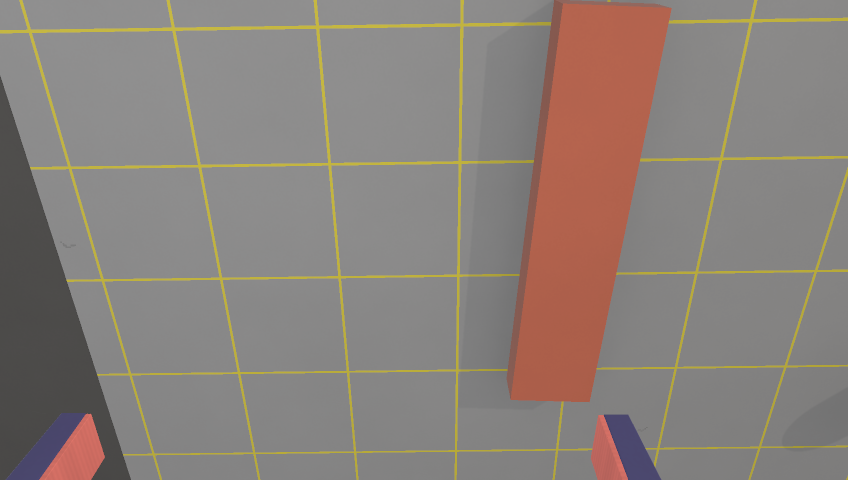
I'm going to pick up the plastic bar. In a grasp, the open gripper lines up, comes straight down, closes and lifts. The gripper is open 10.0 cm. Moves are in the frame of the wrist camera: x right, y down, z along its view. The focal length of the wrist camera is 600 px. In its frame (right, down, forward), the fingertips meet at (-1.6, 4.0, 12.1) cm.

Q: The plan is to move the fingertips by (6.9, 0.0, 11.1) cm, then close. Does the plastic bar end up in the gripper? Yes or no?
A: No

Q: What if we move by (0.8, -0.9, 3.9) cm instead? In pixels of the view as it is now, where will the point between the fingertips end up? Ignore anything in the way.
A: (395, 353)

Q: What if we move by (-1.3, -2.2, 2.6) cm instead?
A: (306, 313)
